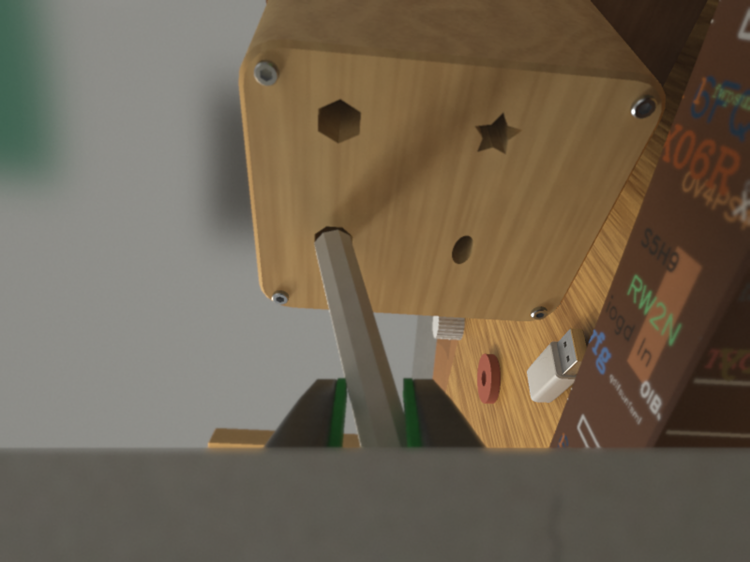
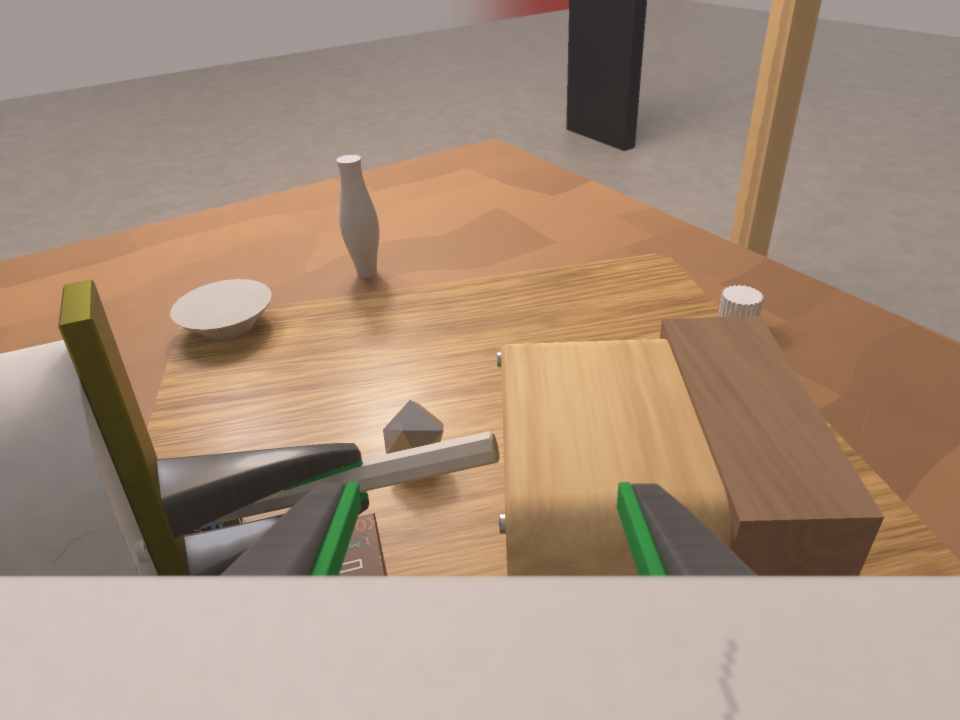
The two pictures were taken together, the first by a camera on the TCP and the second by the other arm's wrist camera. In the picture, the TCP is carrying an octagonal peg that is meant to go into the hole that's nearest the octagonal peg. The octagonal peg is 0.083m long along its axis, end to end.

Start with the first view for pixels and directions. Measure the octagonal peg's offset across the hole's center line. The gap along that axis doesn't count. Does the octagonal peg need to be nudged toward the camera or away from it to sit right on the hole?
Away from it

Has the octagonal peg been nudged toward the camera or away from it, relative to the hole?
Toward it

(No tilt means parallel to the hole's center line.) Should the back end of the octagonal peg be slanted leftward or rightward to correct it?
It should be slanted leftward.
